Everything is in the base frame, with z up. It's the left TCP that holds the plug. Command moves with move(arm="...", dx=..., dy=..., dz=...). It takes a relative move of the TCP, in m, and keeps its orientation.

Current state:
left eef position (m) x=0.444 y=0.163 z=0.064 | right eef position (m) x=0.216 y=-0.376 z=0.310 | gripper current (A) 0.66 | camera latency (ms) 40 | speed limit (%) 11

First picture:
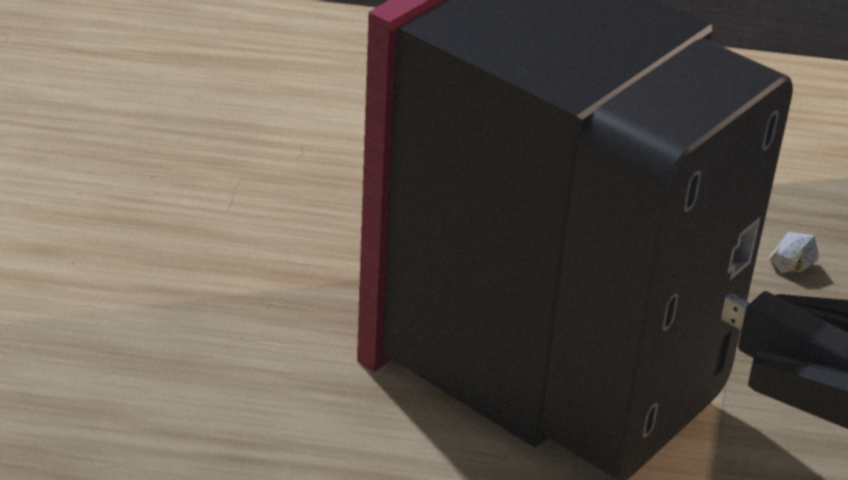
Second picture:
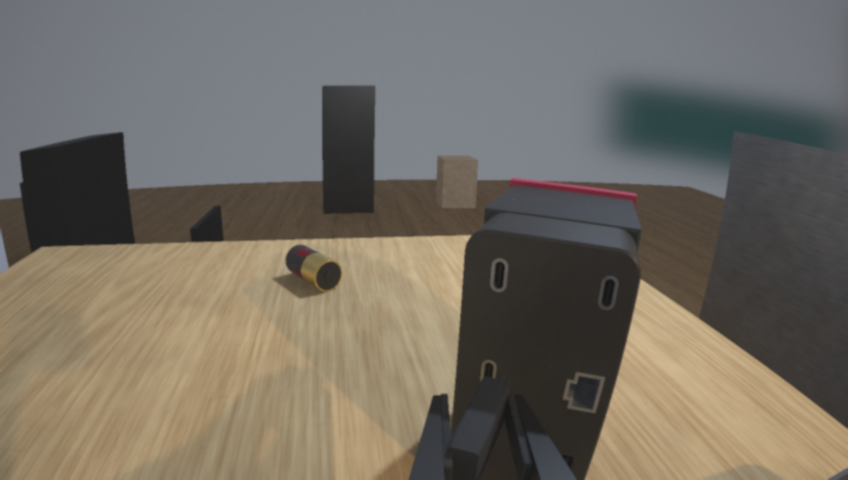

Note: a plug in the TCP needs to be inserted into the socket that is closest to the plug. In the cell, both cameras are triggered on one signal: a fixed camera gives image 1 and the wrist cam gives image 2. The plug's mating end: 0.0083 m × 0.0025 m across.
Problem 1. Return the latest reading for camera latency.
40 ms
